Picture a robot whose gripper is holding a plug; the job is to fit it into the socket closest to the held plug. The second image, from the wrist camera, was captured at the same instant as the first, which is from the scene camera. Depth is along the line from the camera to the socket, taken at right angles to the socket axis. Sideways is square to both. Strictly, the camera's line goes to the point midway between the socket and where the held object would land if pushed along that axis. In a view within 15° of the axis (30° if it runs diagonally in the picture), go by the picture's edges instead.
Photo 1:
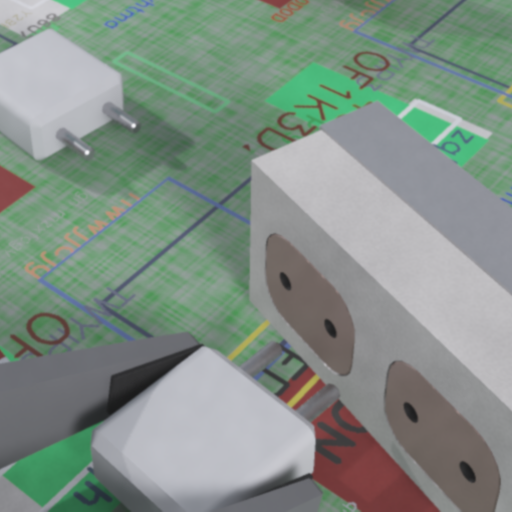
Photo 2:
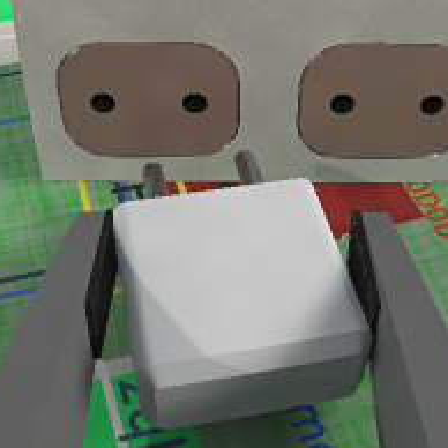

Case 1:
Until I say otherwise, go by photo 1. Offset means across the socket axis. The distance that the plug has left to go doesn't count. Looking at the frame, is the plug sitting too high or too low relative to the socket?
Too low
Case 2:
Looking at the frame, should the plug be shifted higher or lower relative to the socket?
Higher
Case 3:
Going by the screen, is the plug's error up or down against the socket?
The error is down on the screen.
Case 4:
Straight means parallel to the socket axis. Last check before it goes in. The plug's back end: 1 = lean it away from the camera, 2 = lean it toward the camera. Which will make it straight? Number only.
1
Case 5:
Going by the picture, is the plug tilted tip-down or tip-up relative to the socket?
tip-up
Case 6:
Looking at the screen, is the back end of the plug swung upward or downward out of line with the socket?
downward
